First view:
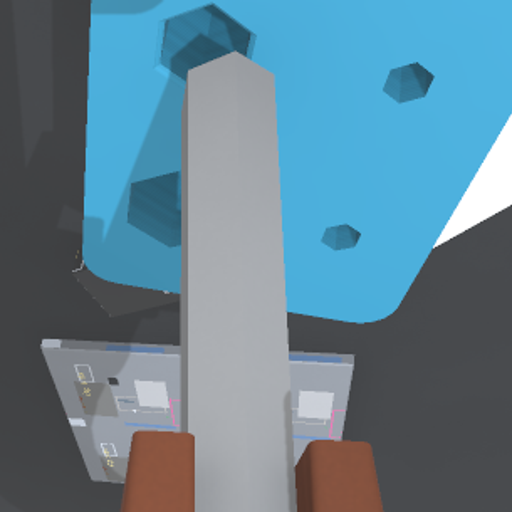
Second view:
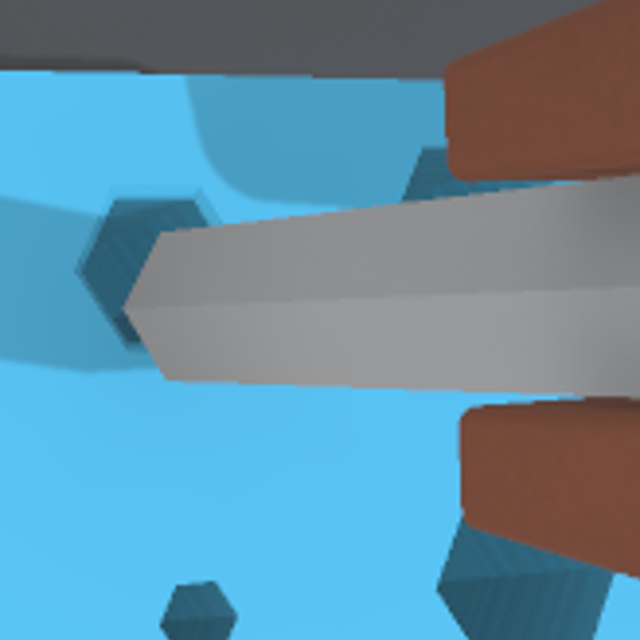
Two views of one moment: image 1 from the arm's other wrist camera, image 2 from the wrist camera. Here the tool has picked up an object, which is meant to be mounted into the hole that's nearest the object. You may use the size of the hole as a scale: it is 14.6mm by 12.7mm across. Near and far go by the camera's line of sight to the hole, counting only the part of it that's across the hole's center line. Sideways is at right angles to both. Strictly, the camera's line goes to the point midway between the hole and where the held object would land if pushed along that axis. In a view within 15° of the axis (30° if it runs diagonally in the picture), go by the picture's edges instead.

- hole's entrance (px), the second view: [164, 267]

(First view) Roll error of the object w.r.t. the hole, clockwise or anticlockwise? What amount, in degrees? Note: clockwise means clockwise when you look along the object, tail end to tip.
0.0 deg
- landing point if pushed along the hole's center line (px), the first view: [232, 57]
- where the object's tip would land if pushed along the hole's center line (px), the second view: [168, 317]
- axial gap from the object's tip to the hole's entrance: 6.8 mm
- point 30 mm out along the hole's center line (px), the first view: [173, 207]
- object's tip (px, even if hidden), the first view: [226, 90]

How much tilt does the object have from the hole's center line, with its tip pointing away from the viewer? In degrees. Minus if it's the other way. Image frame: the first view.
-0.1

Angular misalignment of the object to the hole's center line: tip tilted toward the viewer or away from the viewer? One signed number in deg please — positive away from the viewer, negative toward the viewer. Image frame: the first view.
-0.1

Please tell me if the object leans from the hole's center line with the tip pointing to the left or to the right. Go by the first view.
left

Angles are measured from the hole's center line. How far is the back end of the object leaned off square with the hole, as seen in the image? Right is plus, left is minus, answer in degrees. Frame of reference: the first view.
8.1°
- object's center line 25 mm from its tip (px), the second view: [339, 299]
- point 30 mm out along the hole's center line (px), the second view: [320, 198]
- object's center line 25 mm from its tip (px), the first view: [229, 225]
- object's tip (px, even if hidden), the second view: [200, 305]
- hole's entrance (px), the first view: [203, 52]

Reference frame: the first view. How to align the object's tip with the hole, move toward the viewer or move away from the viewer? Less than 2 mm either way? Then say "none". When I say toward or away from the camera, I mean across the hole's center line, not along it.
none
